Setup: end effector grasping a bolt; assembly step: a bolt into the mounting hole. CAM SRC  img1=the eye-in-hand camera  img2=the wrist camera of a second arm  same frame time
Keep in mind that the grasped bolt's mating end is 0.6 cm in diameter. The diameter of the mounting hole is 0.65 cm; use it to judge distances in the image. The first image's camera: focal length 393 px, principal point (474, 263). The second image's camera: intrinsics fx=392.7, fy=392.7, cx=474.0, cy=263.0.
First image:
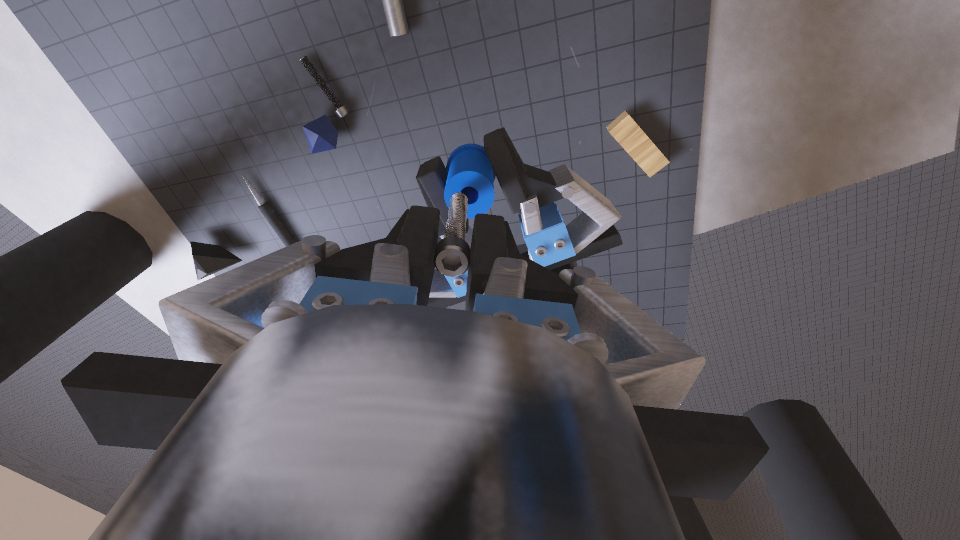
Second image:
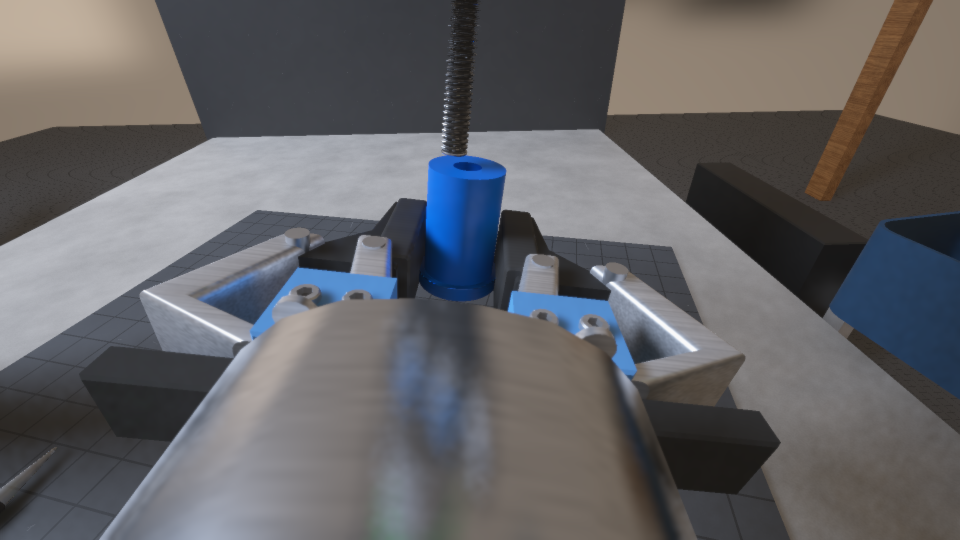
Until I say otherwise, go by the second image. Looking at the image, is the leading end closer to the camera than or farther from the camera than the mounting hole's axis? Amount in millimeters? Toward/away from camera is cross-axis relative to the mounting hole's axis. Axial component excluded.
farther, 0.9 mm

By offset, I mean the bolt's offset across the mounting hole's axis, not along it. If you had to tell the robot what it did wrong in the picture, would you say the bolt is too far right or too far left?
I'd say it's too far left.

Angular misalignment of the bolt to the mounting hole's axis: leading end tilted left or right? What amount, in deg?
0 deg
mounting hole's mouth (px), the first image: (469, 195)
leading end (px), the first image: (459, 199)
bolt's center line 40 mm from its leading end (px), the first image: (452, 259)
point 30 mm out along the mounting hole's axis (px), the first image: (465, 235)
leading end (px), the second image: (454, 153)
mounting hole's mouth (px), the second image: (467, 166)
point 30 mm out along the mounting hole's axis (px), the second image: (482, 6)
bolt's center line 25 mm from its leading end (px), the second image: (464, 21)
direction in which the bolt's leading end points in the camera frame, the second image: [-0.10, 0.85, 0.51]
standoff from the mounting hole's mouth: 2.4 mm
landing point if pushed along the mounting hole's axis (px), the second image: (453, 163)
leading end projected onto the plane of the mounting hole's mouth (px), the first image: (459, 197)
